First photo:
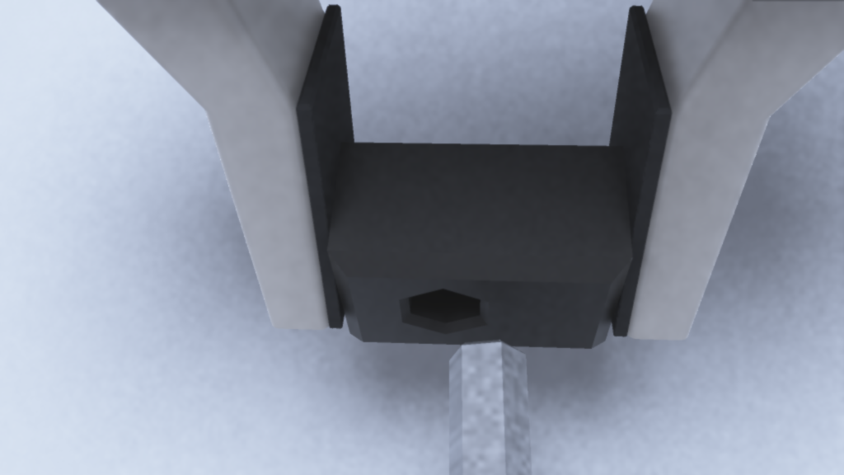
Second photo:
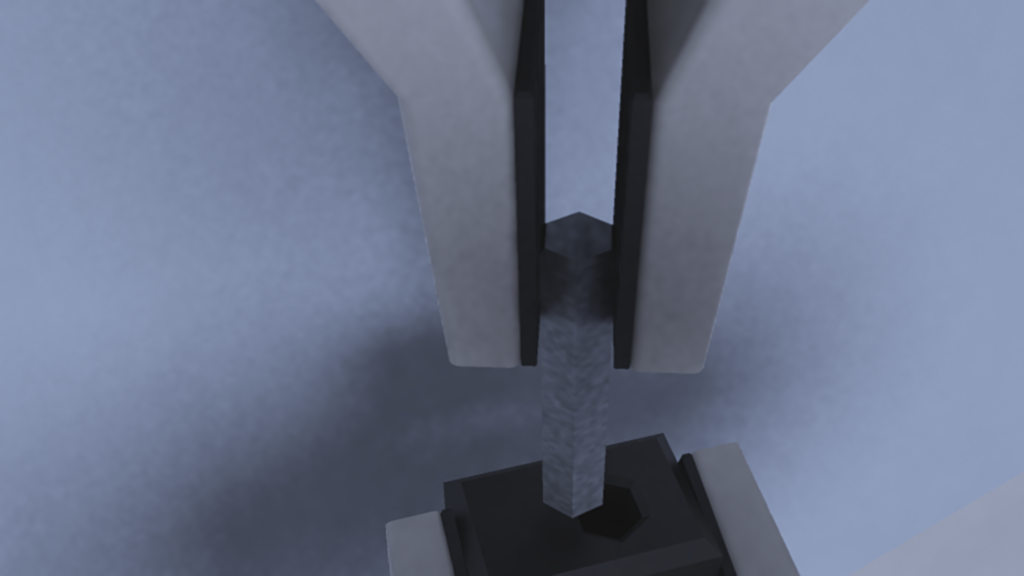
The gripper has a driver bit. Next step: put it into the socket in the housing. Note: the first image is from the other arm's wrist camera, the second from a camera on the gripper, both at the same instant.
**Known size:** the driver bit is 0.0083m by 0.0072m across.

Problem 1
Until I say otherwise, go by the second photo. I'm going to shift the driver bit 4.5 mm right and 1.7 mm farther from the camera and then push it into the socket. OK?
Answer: Not yet. Twist the driver bit 19 degrees counterclockwise, as seen from its back end. Then make that move, and slide it straight in.
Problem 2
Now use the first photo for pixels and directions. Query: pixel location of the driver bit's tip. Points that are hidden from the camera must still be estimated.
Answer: [487, 353]
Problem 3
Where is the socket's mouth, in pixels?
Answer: [444, 312]
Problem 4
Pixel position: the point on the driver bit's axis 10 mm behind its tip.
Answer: [489, 444]
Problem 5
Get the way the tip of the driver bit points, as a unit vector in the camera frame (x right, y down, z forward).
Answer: [0.02, -0.85, 0.53]
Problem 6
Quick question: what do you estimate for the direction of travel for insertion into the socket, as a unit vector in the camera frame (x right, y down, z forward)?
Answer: [0.05, -0.85, 0.52]
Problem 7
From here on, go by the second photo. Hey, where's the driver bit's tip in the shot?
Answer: [572, 491]
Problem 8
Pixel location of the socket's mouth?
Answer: [607, 505]
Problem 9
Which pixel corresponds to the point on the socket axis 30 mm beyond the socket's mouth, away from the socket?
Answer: [627, 343]
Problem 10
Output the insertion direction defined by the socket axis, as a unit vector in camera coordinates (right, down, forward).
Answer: [0.00, 0.72, 0.69]
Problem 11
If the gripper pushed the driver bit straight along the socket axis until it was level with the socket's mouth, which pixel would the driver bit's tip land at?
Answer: [571, 512]
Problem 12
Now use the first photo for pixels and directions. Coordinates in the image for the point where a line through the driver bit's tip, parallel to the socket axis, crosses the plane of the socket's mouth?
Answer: [487, 314]
